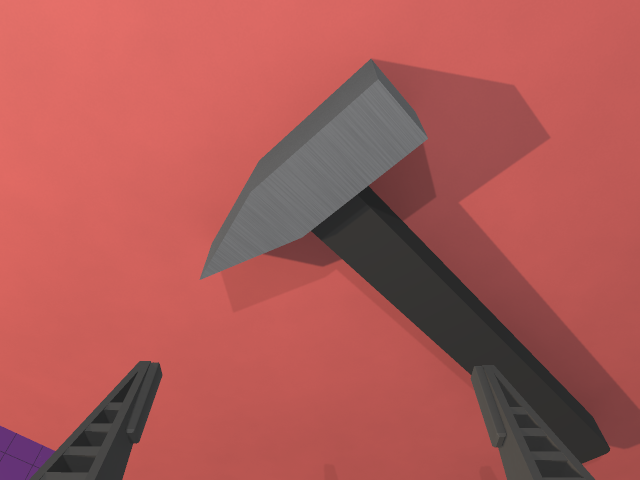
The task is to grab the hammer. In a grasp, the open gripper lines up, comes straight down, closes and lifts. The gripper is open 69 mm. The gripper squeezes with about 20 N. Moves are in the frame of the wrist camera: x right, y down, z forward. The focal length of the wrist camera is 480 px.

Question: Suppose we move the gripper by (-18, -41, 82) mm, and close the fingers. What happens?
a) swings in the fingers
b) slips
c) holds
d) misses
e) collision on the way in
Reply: d
